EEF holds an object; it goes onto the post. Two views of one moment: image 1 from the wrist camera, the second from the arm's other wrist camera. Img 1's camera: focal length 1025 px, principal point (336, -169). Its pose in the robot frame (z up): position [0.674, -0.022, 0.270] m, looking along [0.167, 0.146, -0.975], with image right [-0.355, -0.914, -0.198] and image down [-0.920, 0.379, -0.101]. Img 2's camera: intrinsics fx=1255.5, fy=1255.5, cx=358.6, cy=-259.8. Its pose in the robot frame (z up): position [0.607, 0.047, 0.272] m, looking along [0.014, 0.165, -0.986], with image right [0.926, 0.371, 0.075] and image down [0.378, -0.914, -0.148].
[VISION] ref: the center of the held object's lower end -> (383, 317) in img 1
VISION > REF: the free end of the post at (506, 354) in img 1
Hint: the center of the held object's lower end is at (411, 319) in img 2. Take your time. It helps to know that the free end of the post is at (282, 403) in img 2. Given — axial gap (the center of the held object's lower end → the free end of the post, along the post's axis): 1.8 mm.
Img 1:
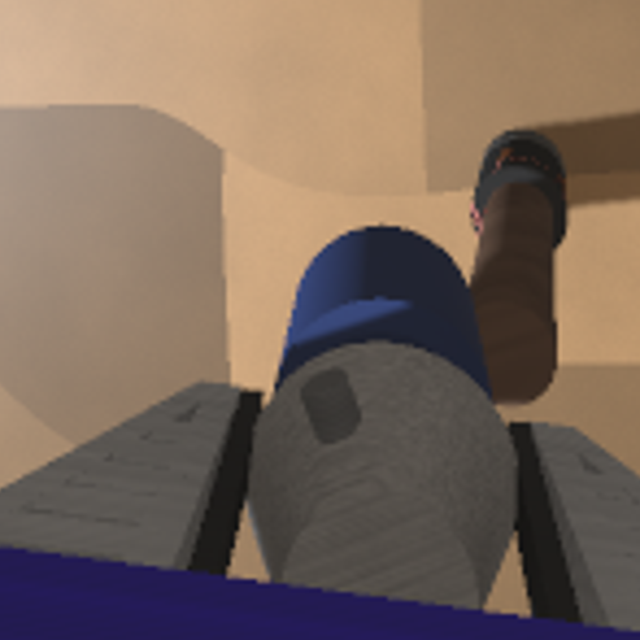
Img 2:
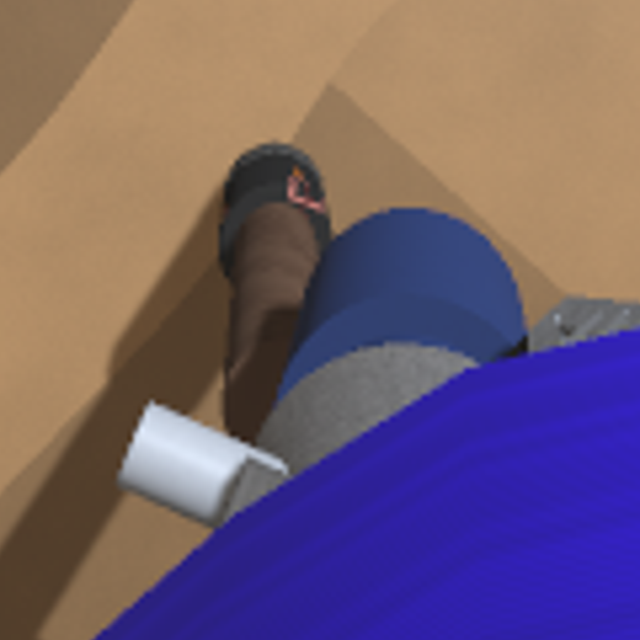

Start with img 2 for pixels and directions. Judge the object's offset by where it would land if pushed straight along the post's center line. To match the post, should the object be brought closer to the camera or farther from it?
Farther
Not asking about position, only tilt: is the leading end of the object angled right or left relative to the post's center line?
Right
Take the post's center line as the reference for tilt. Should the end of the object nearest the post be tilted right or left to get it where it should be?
left
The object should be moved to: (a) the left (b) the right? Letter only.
a
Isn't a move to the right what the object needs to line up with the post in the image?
No
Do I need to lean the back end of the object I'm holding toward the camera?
Yes.
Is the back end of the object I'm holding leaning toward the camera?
No.
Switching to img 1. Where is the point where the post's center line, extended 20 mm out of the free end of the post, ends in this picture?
(499, 428)
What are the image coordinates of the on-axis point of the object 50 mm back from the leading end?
(379, 572)
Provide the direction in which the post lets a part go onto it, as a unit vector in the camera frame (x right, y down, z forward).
[0.20, 0.10, 0.98]
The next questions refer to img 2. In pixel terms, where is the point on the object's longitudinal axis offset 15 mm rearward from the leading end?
(410, 383)
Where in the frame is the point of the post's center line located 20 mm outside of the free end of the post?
(285, 487)
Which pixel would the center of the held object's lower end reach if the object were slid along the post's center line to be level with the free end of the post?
(409, 314)
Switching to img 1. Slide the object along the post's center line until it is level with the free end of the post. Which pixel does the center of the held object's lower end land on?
(385, 312)
